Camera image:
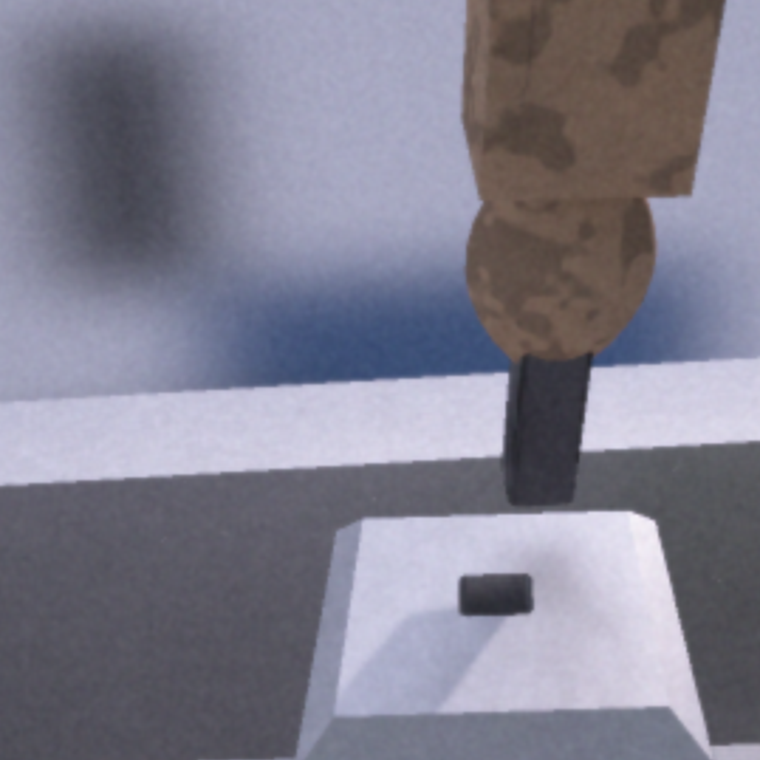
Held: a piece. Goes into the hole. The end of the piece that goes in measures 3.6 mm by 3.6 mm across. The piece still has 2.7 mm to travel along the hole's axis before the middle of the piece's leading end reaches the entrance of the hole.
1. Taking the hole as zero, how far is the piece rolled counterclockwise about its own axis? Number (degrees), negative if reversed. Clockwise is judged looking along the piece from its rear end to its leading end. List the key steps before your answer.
Across its leading end, its midline runs from (504, 485) to (569, 482)
Matched to the hole, that would run from (503, 482) to (569, 484)
So it's rolled about 7° counterclockwise
Answer: 7
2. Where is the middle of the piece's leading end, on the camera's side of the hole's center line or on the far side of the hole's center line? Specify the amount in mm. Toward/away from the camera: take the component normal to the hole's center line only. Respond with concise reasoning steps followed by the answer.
Leading end at (536, 483), hole at (495, 594)
Gap along the axis ≈ 2.7 mm
Pushed straight in, it lands at (537, 526)
Its miss has a component of 66.3 px away from the camera
Scale that way ≈ 9.99 px/mm
Offset = 66.3 / 9.99 = 6.6 mm
Answer: Far side, 6.6 mm
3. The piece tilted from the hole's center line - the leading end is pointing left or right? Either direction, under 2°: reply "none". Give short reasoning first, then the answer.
Leading end at (536, 483)
20 mm back along its center line: (570, 166)
If it were straight, that would be at (531, 123)
The difference has a component of 35.7 px right
At about 21.23 px/mm, that's 35.7 / 21.23 = 1.7 mm
Its rear end leans asin(1.7 / 20) = 5° that way, so its leading end points left
Answer: Left
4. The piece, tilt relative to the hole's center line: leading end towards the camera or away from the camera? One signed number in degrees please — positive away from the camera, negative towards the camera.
15
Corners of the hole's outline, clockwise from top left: (458, 575), (531, 572), (534, 614), (457, 617)
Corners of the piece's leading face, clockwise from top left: (499, 462), (563, 459), (575, 505), (508, 508)
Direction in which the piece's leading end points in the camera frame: [-0.06, 0.77, 0.64]
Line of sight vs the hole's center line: 56°
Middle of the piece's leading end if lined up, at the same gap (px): (494, 548)
